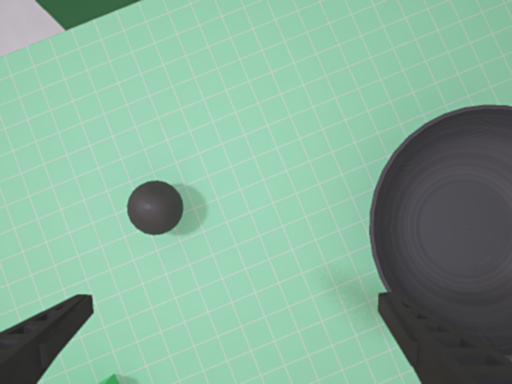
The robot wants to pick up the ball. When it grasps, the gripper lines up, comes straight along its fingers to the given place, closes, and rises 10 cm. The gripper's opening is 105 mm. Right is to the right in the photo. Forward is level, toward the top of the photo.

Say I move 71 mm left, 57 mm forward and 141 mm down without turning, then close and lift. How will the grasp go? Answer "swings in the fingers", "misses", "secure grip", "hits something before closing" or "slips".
slips
